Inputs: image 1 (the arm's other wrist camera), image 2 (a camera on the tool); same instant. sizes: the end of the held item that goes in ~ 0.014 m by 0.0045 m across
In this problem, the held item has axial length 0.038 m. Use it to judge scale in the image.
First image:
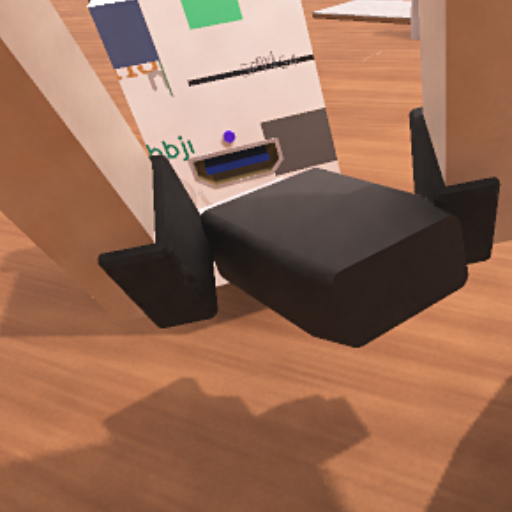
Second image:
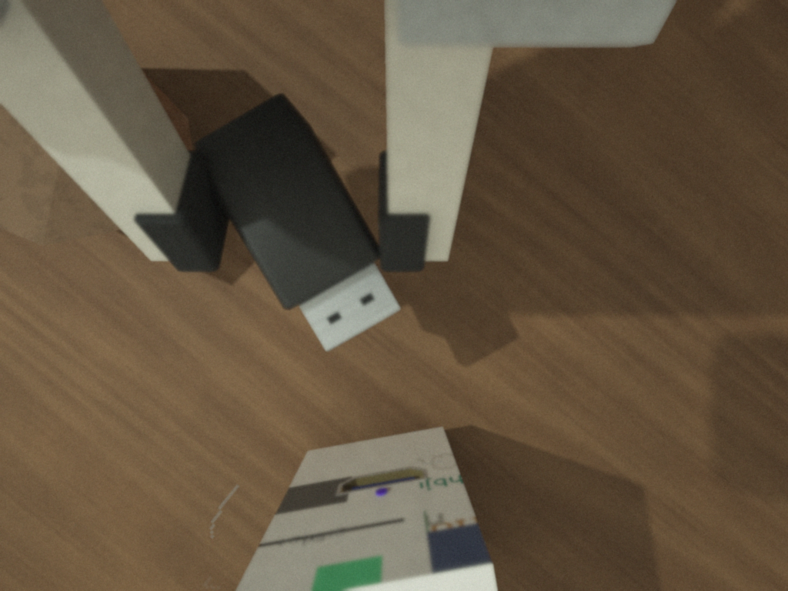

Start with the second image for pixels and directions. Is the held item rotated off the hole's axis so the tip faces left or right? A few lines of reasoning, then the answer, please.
Tip at (364, 328)
30 mm back along its center line: (271, 170)
If it were straight, that would be at (332, 152)
The difference has a component of 62.8 px left
At about 6.14 px/mm, that's 62.8 / 6.14 = 10.2 mm
Its back end leans asin(10.2 / 30) = 20° that way, so its tip points right
Answer: right
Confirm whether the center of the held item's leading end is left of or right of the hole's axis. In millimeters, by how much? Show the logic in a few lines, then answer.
Tip at (364, 328), hole at (382, 479)
Gap along the axis ≈ 26.9 mm
Pushed straight in, it lands at (392, 484)
Its miss has a component of 8.8 px right
Scale that way ≈ 5.81 px/mm
Offset = 8.8 / 5.81 = 1.5 mm
Answer: 1.5 mm right
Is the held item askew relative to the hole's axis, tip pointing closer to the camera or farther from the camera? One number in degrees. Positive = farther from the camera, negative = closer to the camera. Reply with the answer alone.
3
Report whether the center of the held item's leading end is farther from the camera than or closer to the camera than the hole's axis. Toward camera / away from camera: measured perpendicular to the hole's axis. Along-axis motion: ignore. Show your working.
The second image: tip at (364, 328), hole at (382, 479)
The first image: tip at (242, 209), hole at (238, 165)
Let g be the gap along the axis, d the offset away from the second image's camera, and s the offset to the right in the second image
s ≈ 1.5 mm
In the second image it looks 23.6 mm out along the axis: 0.92 g + 0.39 d = 23.6
In the first image it looks 5.8 mm out along the axis: 0.32 g + 0.95 d + 0.04 s = 5.8
Solving: g = 26.9 mm, d = -3.0 mm
Answer: closer
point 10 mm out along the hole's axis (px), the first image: (246, 184)
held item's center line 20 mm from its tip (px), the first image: (314, 240)
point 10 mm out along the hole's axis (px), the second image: (372, 423)
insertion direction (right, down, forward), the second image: [0.18, 0.98, 0.02]
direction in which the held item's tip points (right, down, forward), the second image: [0.49, 0.86, 0.10]
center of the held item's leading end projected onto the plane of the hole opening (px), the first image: (223, 151)
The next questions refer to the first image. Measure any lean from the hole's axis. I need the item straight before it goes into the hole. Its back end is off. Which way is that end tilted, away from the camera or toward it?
Toward the camera.
